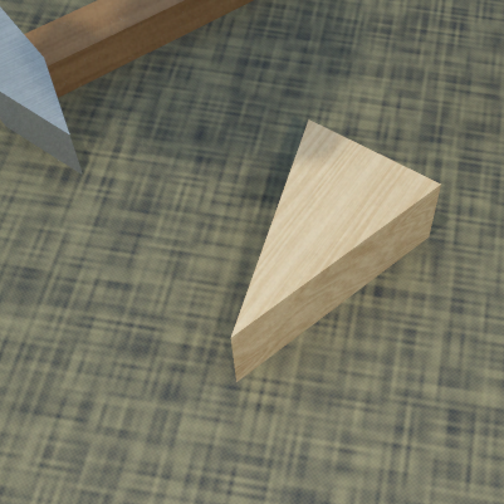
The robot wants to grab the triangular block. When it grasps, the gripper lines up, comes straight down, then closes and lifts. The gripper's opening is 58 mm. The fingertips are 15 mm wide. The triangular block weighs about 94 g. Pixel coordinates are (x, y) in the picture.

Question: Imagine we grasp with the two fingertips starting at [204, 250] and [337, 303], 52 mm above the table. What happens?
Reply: The fingers miss it, and close on air.
